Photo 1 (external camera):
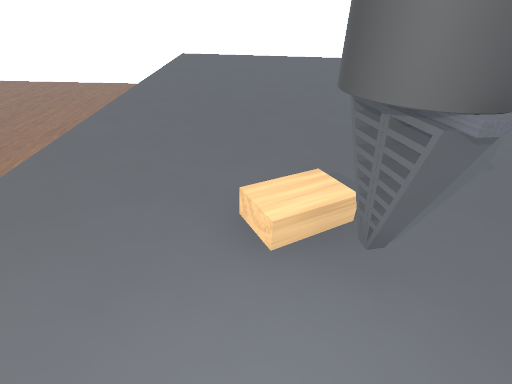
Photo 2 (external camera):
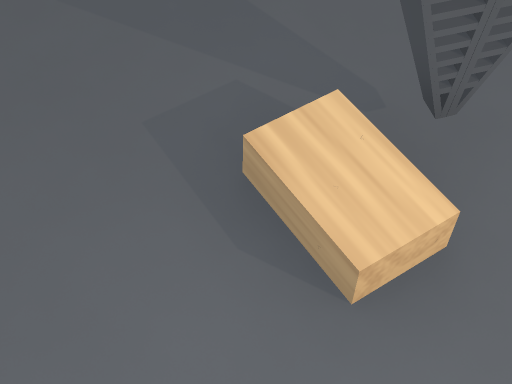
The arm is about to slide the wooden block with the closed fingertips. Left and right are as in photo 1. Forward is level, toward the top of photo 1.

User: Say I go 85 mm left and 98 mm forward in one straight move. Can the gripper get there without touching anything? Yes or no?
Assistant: No
